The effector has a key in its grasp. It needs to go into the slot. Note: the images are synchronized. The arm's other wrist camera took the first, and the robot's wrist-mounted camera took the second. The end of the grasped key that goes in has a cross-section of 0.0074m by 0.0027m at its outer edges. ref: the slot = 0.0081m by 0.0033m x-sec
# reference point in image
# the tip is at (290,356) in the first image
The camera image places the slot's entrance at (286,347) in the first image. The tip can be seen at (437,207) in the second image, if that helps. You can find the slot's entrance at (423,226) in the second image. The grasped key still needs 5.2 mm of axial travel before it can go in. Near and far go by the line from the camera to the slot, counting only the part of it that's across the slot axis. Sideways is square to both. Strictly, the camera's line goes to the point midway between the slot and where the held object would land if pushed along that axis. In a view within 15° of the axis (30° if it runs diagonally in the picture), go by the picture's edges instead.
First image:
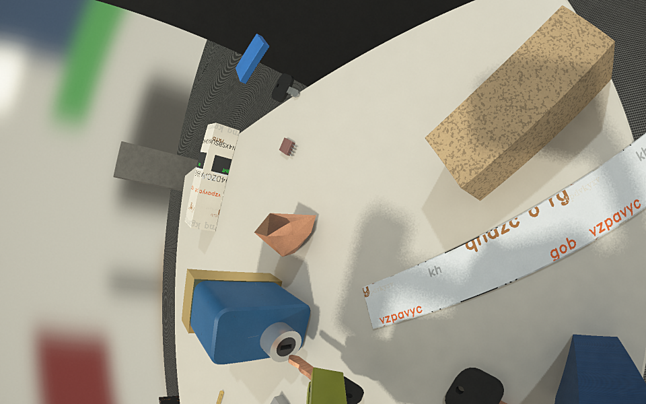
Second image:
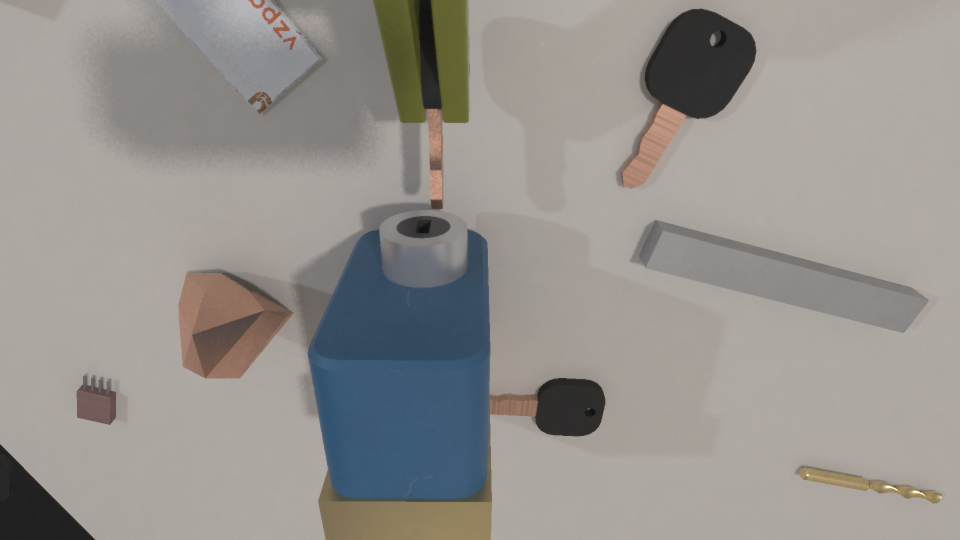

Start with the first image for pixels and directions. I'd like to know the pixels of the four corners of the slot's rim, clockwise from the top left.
(281,345), (292,343), (291,348), (279,350)
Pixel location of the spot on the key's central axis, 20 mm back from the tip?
(314,375)
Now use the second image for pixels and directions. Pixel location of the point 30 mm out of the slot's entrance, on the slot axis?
(417,103)
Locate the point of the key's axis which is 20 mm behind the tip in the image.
(435,123)
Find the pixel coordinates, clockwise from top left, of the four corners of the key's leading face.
(432,206), (443,206), (442,208), (431,208)
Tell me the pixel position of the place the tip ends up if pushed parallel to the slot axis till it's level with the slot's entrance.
(438,227)
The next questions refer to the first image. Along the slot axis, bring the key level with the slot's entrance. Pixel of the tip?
(284,352)
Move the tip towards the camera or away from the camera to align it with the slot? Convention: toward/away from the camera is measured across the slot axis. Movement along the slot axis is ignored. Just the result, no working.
Towards
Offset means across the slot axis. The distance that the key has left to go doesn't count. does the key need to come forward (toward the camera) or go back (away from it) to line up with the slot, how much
forward, 2.4 mm
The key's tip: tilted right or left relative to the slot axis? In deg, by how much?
3 degrees left
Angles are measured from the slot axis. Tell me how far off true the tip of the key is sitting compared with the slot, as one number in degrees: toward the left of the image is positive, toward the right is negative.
3°
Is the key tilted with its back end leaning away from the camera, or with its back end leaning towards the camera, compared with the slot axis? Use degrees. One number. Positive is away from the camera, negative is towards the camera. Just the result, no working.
4
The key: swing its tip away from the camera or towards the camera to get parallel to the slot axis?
Away
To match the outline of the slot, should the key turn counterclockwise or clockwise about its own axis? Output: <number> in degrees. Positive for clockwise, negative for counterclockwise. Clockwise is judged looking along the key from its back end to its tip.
0
